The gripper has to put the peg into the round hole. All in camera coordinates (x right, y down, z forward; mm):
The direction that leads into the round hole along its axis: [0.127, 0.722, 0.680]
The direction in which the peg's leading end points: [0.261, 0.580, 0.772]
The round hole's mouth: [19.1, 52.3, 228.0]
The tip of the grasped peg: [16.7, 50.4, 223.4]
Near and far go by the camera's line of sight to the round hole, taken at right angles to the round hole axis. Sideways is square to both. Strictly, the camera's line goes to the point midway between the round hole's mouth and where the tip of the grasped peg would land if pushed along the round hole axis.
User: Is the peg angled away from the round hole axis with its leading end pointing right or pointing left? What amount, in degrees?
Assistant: Right, 8°

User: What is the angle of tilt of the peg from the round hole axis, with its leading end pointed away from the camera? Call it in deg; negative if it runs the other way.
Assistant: +9

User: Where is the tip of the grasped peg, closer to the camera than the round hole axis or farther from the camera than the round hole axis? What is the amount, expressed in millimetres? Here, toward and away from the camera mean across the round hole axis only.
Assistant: Closer, 2.0 mm

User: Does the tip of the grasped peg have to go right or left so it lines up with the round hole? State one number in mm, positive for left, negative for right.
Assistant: -2.0
